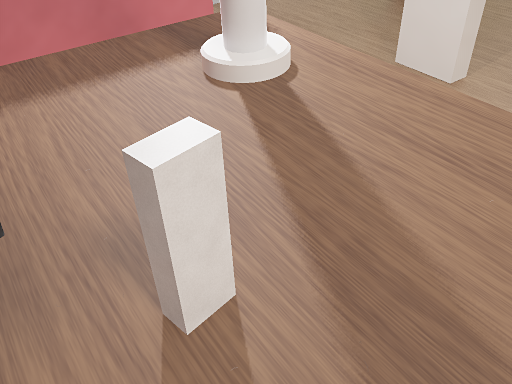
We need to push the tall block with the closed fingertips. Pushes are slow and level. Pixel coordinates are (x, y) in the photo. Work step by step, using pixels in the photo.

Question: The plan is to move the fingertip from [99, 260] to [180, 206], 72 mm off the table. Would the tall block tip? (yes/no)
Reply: Center of mass: [188, 234]
The push is 72 mm up, and the edge of the base is 17 mm past the center of mass.
Tipping takes table friction over about 0.2, and most tables have more.
Answer: yes
